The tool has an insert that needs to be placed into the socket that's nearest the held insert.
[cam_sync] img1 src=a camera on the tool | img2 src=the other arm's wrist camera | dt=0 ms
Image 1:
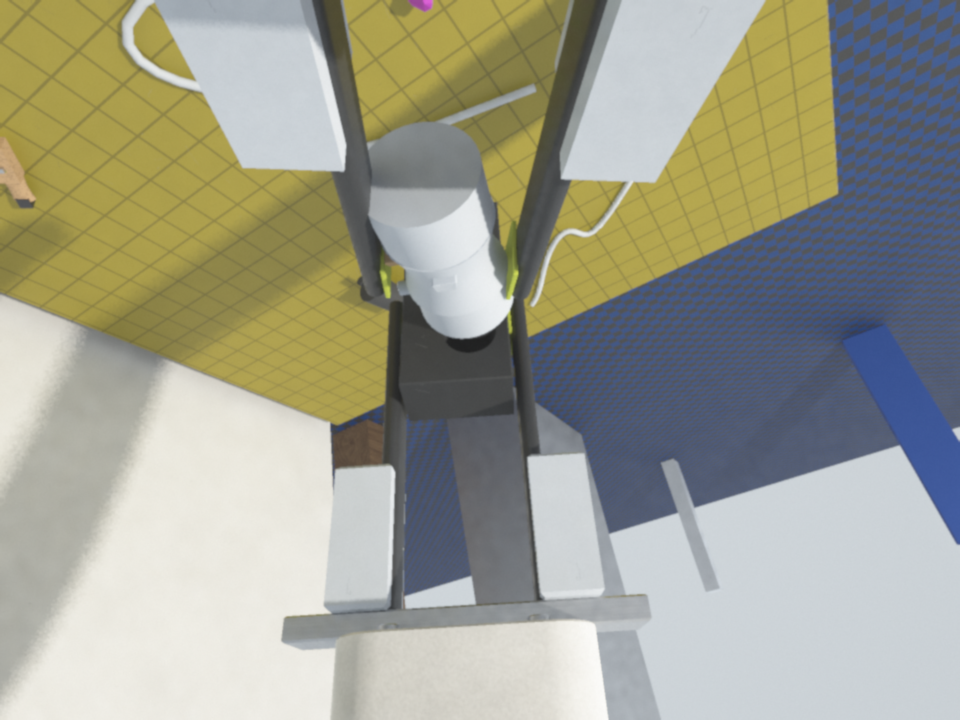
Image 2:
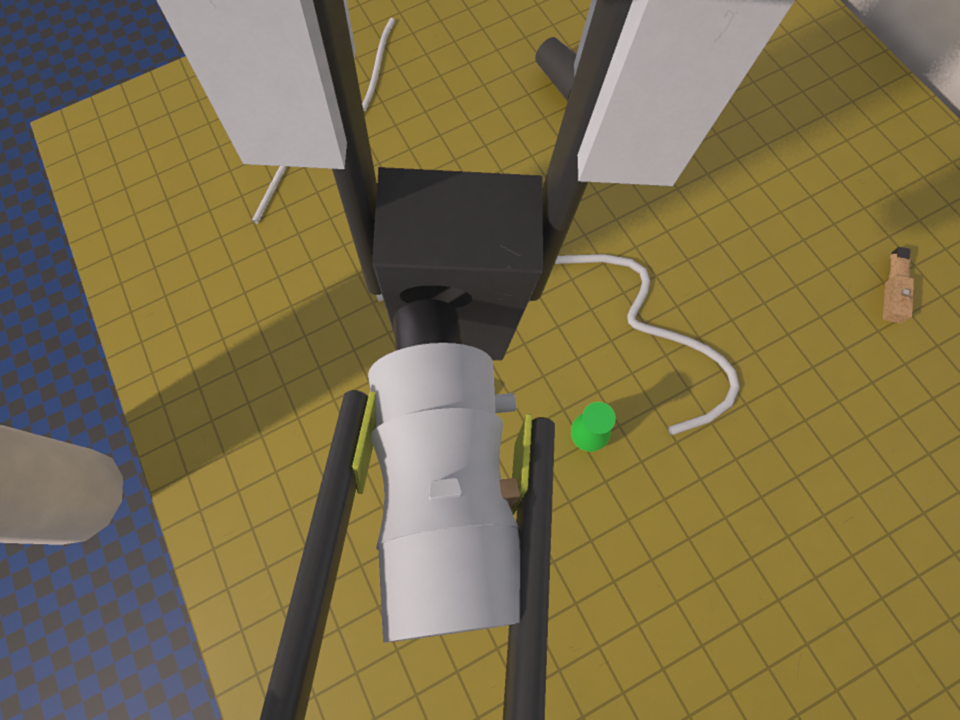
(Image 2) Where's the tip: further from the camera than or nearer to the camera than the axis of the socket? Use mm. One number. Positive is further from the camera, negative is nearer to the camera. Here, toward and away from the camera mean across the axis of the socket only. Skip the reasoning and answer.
3
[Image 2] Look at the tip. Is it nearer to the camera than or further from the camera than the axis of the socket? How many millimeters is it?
further, 3 mm
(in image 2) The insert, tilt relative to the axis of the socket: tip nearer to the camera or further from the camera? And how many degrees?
further, 13 deg
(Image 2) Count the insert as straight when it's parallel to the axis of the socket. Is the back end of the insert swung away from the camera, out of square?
No
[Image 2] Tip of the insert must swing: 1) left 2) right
2
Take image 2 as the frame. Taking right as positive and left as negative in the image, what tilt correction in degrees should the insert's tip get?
7°
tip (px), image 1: [475, 317]
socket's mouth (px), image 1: [469, 331]
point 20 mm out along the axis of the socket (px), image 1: [464, 284]
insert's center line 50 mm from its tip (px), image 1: [433, 213]
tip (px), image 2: [425, 315]
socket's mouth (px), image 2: [436, 297]
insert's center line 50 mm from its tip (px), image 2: [450, 552]
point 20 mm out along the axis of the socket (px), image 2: [432, 389]
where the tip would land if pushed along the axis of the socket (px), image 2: [426, 301]
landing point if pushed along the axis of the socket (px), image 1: [476, 324]
